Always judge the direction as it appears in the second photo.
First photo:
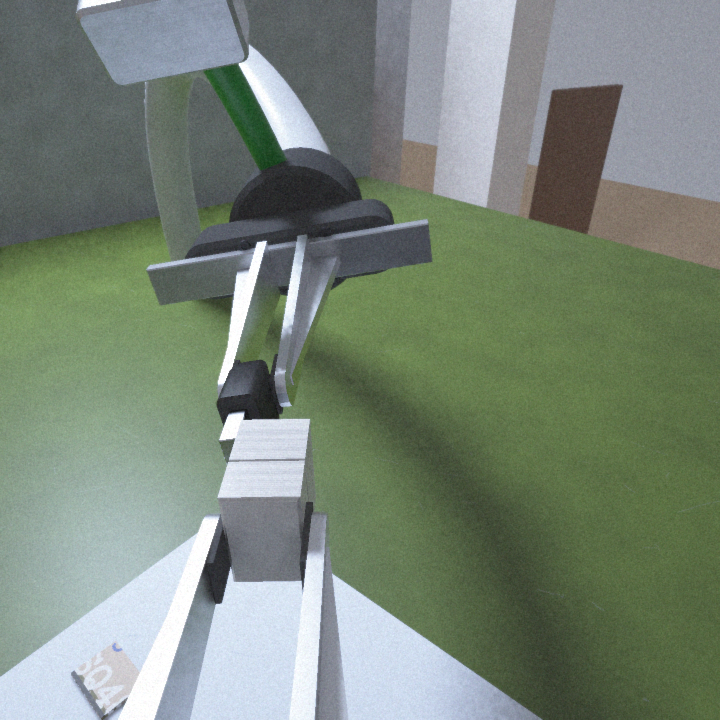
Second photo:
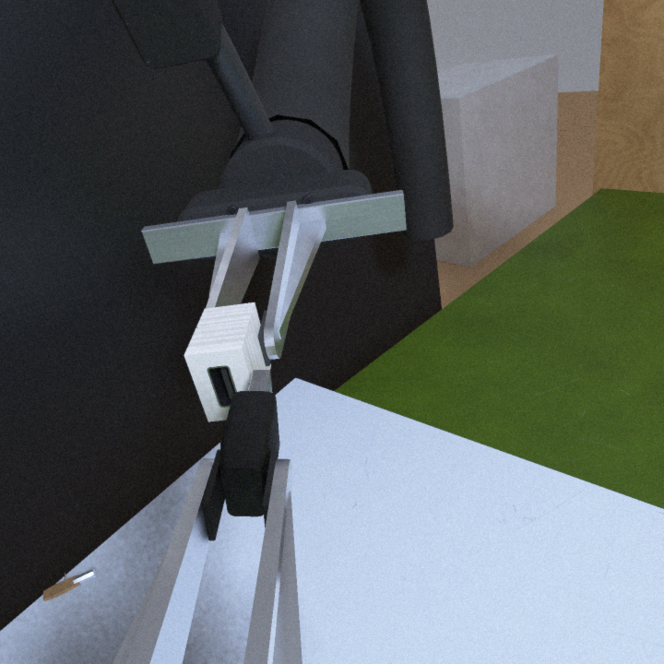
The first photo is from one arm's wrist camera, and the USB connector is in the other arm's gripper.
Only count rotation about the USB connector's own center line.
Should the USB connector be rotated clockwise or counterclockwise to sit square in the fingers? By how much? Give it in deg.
0°
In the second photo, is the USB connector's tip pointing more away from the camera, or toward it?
Away
